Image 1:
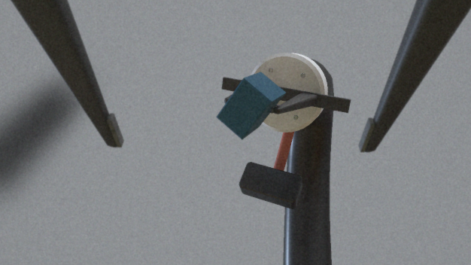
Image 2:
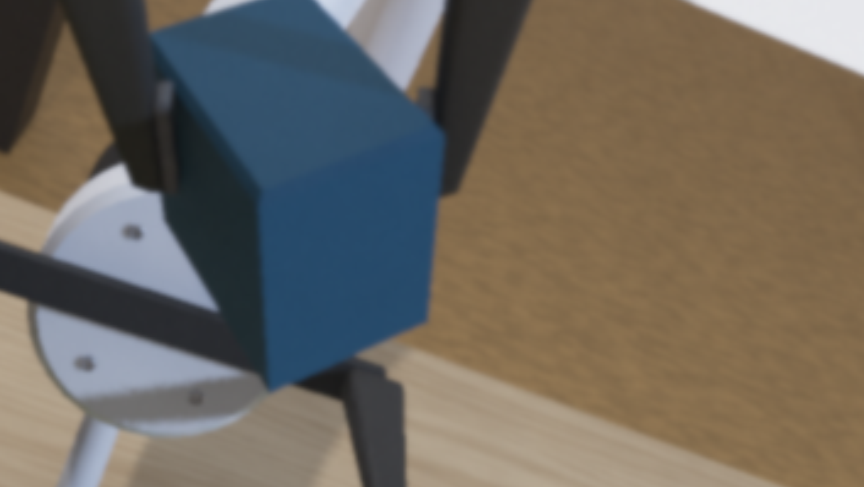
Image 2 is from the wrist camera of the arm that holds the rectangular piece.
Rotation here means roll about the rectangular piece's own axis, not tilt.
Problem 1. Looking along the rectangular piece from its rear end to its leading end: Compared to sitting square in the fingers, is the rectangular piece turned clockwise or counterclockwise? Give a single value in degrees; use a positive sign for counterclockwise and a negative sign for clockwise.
30
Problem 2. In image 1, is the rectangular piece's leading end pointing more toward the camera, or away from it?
toward
